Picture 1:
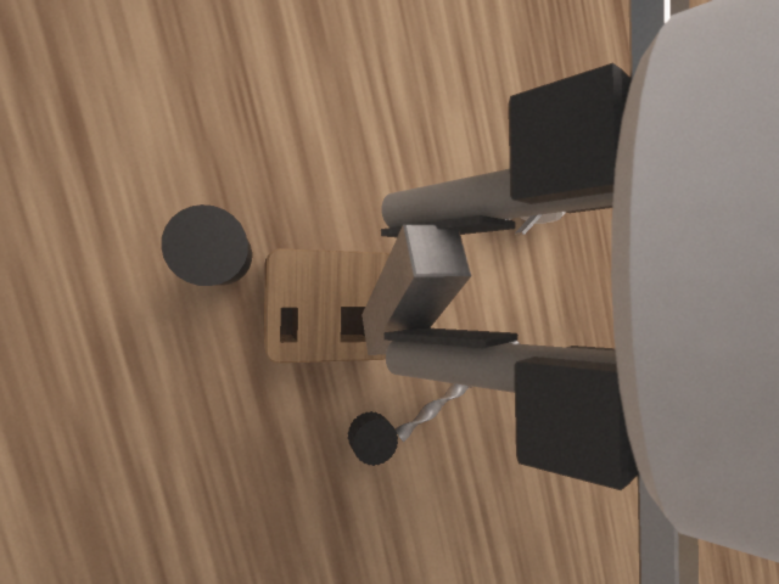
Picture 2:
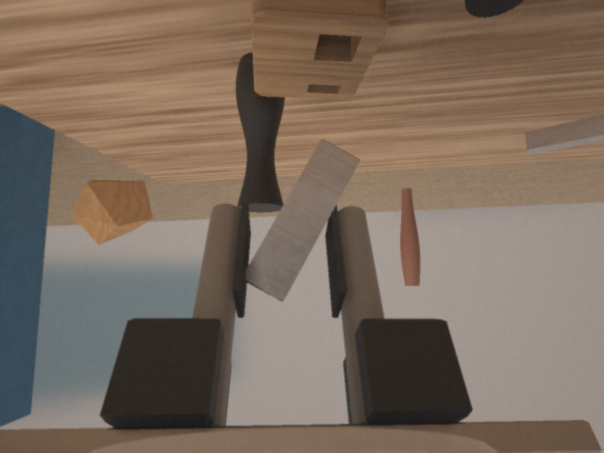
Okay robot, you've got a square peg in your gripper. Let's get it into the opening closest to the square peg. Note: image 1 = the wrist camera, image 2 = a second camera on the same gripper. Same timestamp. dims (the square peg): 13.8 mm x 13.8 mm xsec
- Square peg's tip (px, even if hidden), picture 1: (385, 334)
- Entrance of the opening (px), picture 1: (358, 324)
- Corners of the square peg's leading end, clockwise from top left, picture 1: (363, 316), (401, 315), (408, 351), (369, 354)
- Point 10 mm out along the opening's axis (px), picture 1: (363, 327)
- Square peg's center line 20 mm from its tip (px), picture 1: (402, 306)
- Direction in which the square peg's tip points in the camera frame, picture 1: [-0.24, 0.47, 0.85]
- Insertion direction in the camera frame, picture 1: [-0.28, -0.03, 0.96]
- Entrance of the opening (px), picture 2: (336, 48)
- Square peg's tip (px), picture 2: (337, 156)
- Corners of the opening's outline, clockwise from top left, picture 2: (319, 34), (361, 36), (351, 61), (313, 60)
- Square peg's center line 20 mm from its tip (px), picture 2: (308, 208)
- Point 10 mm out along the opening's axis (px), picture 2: (337, 75)
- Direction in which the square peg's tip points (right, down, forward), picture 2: [0.48, -0.86, 0.17]
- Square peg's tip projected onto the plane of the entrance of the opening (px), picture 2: (334, 48)
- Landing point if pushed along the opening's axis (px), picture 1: (359, 322)

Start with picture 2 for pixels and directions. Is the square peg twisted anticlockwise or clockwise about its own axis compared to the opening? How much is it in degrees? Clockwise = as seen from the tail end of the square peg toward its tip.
Anticlockwise, 2°

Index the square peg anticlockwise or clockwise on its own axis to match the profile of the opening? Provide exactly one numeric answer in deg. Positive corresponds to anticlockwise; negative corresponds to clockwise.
-2

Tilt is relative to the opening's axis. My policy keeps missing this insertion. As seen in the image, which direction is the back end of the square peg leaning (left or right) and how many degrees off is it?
Left, 29 degrees

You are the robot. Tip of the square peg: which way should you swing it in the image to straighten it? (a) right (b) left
b

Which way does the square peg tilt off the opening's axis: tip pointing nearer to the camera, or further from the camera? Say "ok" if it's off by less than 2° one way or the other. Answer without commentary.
Further

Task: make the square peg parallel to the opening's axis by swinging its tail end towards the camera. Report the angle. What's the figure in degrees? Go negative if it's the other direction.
-6
